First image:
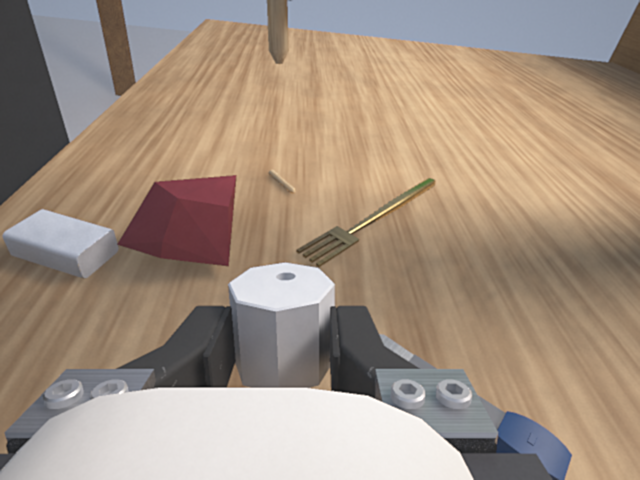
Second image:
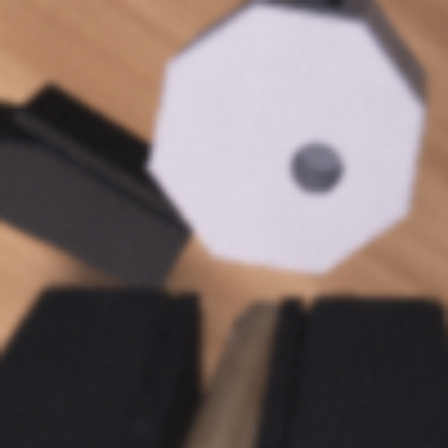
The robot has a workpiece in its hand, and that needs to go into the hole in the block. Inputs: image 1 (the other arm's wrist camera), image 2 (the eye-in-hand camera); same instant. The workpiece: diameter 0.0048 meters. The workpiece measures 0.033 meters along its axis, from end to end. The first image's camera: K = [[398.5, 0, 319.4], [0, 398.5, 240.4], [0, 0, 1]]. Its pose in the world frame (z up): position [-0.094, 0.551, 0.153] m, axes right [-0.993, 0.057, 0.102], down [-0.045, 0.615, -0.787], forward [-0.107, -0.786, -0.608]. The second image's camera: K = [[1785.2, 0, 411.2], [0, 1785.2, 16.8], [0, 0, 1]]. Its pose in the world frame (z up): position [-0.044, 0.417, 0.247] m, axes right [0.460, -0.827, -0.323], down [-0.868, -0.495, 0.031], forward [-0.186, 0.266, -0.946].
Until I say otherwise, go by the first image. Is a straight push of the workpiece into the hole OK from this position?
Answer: Yes. It's lined up and straight, so guide it straight in.
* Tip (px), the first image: (279, 63)
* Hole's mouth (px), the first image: (285, 276)
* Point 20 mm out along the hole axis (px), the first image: (283, 208)
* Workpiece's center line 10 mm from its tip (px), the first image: (277, 16)
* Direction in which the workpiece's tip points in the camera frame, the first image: [0.00, 0.94, 0.34]
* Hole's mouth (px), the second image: (316, 168)
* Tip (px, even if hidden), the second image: (268, 321)
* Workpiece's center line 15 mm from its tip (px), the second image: (247, 387)
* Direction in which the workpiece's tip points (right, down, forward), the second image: [0.01, -0.12, 0.99]
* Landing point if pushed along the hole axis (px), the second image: (316, 168)
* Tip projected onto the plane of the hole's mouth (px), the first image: (285, 276)
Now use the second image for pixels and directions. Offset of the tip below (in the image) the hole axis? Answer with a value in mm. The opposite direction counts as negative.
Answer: 0.0
